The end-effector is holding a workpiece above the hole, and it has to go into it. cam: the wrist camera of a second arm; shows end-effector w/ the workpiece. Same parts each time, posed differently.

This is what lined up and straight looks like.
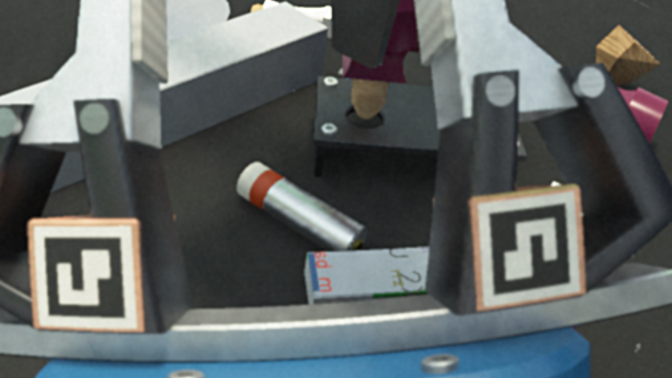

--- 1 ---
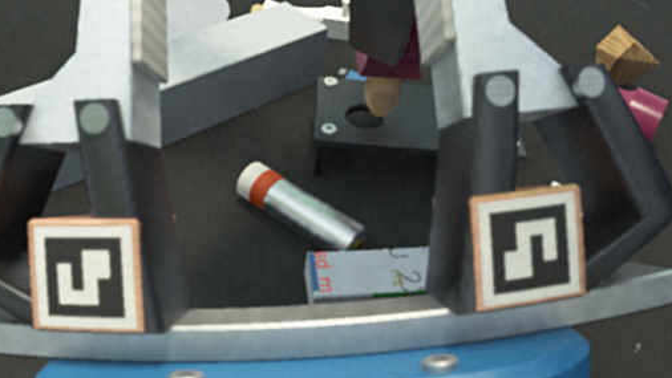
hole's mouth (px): (365, 115)

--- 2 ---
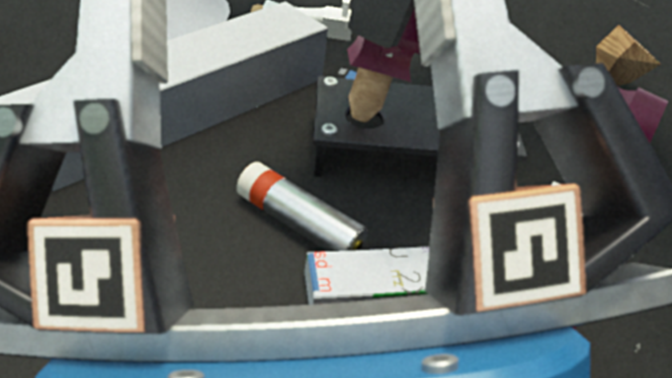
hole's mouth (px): (365, 115)

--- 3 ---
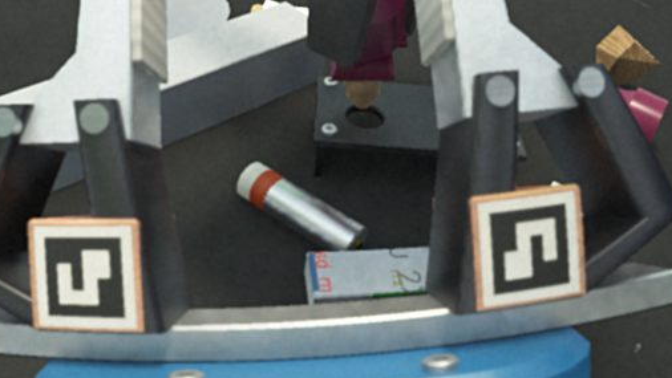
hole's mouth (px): (365, 115)

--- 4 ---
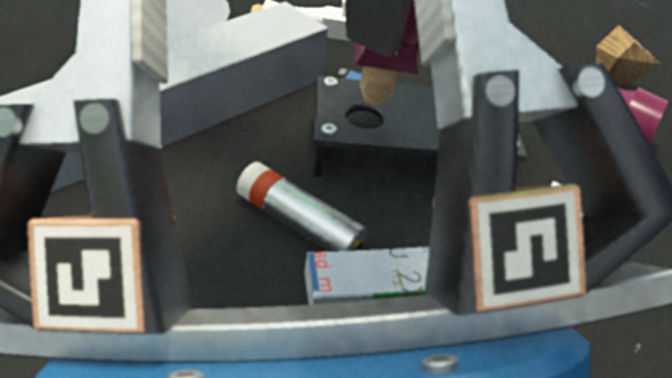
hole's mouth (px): (365, 115)

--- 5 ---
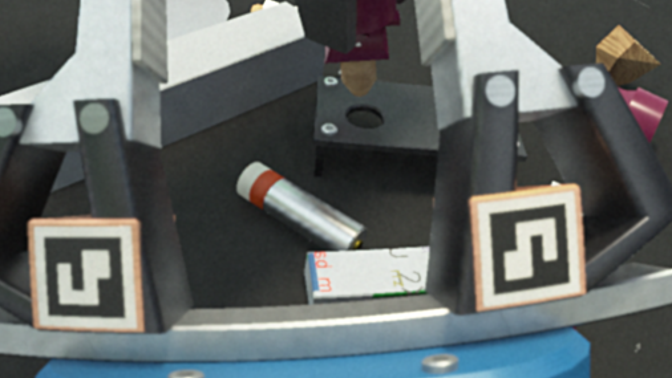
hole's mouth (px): (365, 115)

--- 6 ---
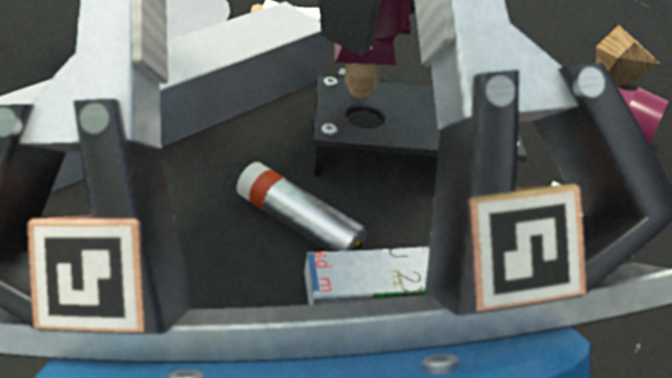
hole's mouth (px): (365, 115)

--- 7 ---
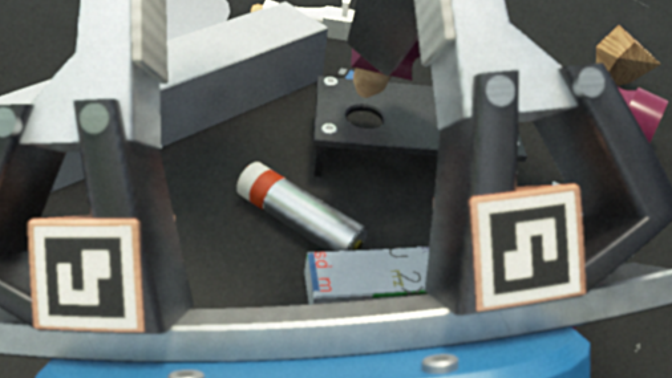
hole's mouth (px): (365, 115)
